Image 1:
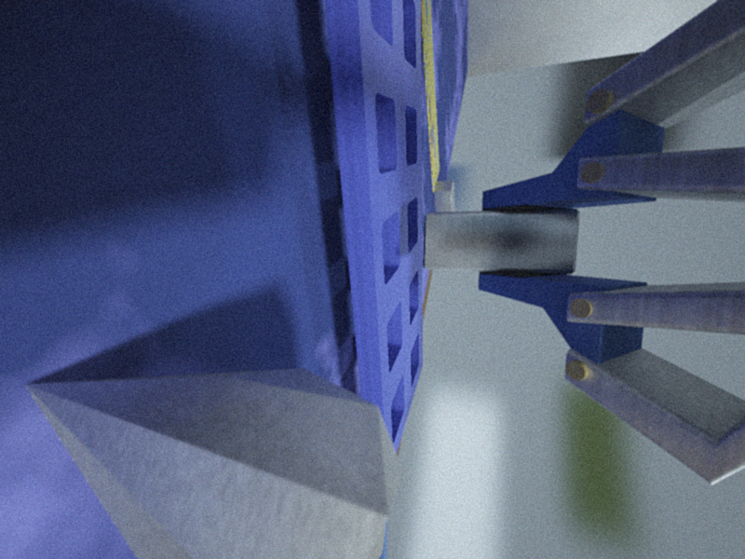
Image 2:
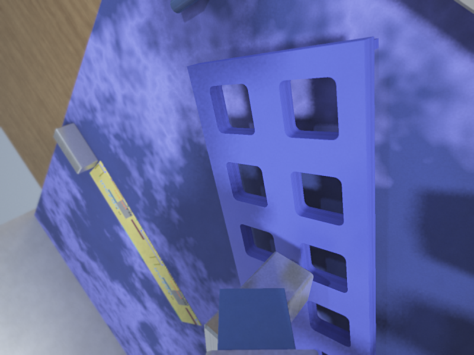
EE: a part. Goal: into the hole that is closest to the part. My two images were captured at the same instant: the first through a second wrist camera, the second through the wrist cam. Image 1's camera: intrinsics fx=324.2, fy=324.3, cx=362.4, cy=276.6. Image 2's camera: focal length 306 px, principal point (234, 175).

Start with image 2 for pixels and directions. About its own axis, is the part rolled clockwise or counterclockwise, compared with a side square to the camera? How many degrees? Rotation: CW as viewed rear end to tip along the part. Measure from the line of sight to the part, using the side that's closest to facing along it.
counterclockwise, 17°
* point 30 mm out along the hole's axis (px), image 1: (486, 250)
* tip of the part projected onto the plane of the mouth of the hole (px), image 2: (303, 260)
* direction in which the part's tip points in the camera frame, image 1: [-0.95, -0.04, 0.32]
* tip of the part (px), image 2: (291, 275)
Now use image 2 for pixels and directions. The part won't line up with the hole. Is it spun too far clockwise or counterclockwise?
It's spun 16° too far clockwise.
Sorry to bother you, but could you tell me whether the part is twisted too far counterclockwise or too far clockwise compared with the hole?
Clockwise
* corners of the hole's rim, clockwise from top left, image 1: (381, 223), (398, 210), (400, 265), (384, 287)
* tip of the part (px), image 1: (427, 241)
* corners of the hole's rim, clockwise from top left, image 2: (299, 241), (345, 256), (348, 294), (303, 277)
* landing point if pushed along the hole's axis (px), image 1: (398, 240)
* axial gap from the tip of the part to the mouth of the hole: 10.3 mm
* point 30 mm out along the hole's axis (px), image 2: (286, 318)
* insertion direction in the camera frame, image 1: [-0.94, -0.06, 0.34]
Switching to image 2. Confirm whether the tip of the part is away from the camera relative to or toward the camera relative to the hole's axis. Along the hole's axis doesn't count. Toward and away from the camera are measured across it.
away
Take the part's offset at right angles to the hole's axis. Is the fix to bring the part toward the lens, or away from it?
Toward the lens, 4.5 mm.
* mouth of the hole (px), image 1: (391, 247)
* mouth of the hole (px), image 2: (323, 267)
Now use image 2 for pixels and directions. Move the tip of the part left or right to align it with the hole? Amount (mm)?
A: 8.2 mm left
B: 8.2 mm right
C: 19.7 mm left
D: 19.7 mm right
B
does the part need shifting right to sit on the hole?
yes
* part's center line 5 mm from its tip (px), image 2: (285, 282)
